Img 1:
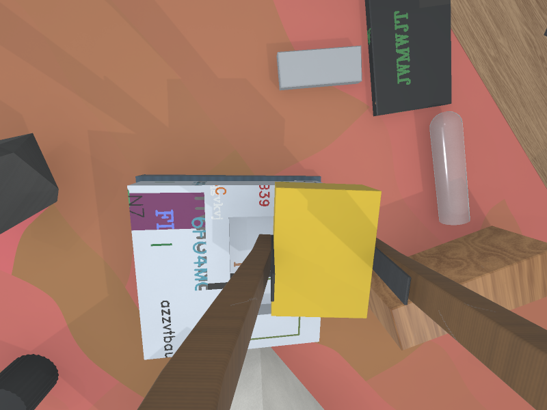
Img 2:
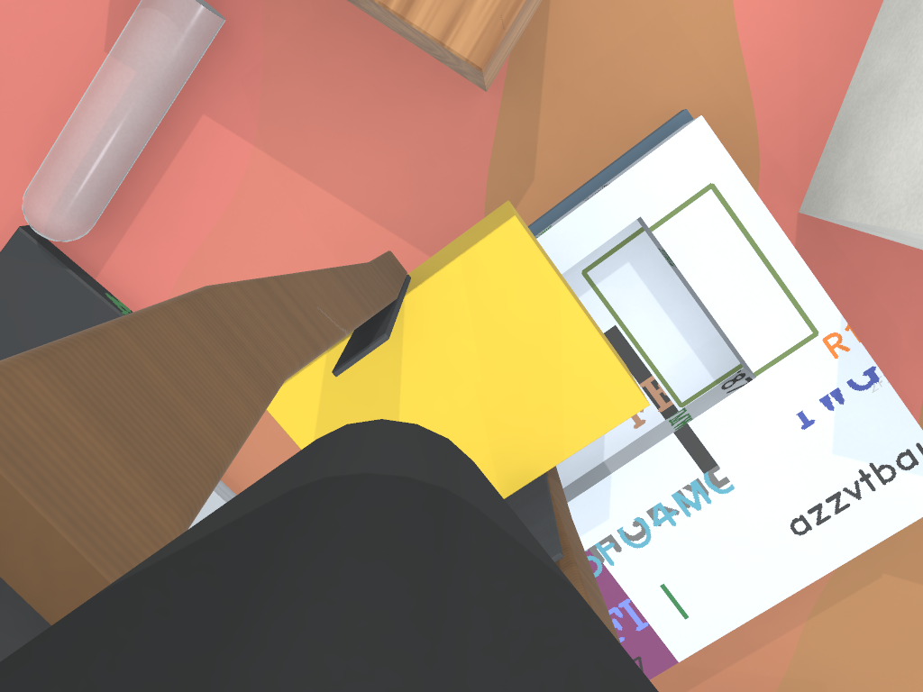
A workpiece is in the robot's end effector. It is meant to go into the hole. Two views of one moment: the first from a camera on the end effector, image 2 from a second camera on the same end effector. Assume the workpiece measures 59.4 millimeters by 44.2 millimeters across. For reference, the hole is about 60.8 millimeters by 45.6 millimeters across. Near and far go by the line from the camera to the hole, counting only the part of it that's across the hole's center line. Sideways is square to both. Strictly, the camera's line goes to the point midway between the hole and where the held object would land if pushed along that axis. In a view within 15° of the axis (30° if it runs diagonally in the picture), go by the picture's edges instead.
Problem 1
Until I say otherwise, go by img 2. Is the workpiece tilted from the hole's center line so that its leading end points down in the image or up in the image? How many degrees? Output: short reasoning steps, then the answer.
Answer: Leading end at (456, 363)
20 mm back along its center line: (454, 396)
If it were straight, that would be at (446, 384)
The difference has a component of 12.1 px down in the image
At about 5.02 px/mm, that's 12.1 / 5.02 = 2.4 mm
Its back end leans asin(2.4 / 20) = 7° that way, so its leading end points up in the image
Final answer: 7 deg up
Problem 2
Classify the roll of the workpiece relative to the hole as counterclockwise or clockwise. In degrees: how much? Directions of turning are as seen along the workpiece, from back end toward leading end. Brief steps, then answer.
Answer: Across its leading end, its midline runs from (351, 436) to (569, 284)
Matched to the hole, that would run from (353, 438) to (567, 282)
So it's rolled about 1° clockwise
Final answer: 1 deg clockwise
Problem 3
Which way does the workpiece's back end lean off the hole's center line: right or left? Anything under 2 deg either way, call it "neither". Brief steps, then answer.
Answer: Leading end at (456, 363)
20 mm back along its center line: (454, 396)
If it were straight, that would be at (446, 384)
The difference has a component of 8.3 px right
At about 5.13 px/mm, that's 8.3 / 5.13 = 1.6 mm
Its back end leans asin(1.6 / 20) = 5° that way, so its leading end points left
Final answer: Right
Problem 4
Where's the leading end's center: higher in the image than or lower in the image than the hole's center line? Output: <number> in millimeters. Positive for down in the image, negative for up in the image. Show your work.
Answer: Leading end at (456, 363), hole at (588, 375)
Gap along the axis ≈ 12.8 mm
Pushed straight in, it lands at (462, 352)
Its miss has a component of 20.4 px up in the image
Scale that way ≈ 4.17 px/mm
Offset = 20.4 / 4.17 = 4.9 mm
Final answer: -4.9
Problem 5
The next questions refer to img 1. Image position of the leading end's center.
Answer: (314, 239)
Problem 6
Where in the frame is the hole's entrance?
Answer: (269, 267)
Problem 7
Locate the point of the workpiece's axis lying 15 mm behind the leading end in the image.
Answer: (320, 249)
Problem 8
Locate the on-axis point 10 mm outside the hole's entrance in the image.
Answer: (272, 275)
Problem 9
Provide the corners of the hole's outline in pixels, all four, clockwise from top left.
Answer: (228, 217), (310, 215), (305, 311), (230, 317)
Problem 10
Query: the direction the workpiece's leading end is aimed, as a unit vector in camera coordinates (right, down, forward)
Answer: [-0.01, -0.19, 0.98]
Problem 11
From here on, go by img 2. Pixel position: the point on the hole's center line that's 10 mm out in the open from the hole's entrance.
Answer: (591, 384)
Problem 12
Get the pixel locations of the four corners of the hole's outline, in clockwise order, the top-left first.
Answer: (427, 372), (640, 216), (756, 377), (540, 520)
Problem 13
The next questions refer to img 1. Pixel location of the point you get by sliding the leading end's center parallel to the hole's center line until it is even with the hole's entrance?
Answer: (307, 231)
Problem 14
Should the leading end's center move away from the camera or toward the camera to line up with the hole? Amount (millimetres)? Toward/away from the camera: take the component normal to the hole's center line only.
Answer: 6.9 mm away
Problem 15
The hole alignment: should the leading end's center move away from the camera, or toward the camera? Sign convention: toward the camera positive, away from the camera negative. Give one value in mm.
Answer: -6.9
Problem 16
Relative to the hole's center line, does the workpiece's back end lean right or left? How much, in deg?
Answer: 7 deg left
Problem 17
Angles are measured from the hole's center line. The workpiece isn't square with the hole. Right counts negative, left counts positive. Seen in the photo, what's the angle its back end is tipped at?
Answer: 7°
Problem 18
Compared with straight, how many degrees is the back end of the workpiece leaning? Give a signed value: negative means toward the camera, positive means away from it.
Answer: -5°
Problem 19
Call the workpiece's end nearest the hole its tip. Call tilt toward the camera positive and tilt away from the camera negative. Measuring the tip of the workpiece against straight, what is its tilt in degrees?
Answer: -5°
